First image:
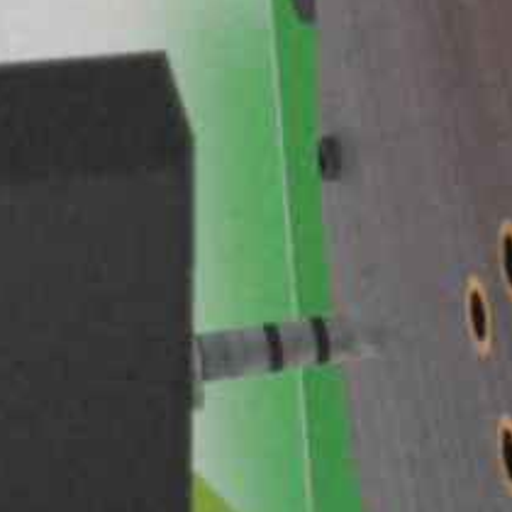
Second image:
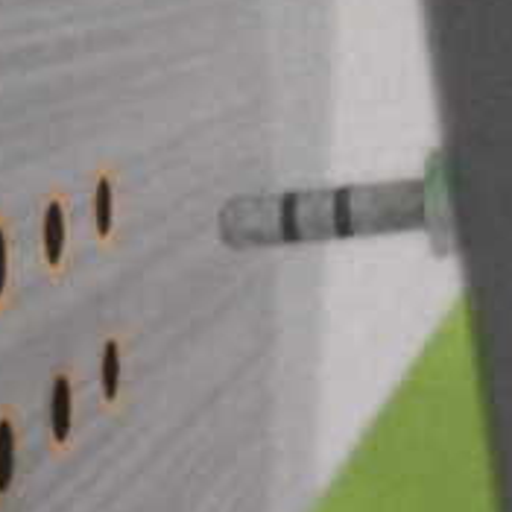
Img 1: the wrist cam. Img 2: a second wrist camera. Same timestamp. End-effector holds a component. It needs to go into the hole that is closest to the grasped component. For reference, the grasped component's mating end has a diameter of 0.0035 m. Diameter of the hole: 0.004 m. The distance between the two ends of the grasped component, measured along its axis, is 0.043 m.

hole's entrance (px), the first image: (478, 315)
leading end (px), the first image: (379, 330)
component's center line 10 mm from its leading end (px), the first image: (246, 351)
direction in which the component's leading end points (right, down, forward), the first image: [0.99, -0.13, 0.10]
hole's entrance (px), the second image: (103, 207)
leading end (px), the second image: (224, 224)
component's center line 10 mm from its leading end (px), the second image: (374, 208)
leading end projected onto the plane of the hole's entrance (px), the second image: (99, 236)
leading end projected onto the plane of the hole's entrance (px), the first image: (487, 321)
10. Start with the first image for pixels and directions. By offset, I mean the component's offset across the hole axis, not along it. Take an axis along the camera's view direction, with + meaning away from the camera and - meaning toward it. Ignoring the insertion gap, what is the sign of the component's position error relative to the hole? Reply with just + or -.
-
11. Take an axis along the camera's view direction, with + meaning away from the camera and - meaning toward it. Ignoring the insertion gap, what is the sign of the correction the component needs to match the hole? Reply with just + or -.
+
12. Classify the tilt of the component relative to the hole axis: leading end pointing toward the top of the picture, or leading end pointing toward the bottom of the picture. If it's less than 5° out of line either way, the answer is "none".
none
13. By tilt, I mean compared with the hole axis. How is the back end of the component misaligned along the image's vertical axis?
Tilted down
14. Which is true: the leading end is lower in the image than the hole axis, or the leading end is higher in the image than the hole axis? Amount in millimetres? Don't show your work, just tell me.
0.5 mm lower
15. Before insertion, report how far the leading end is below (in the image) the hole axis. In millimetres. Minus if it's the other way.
0.5
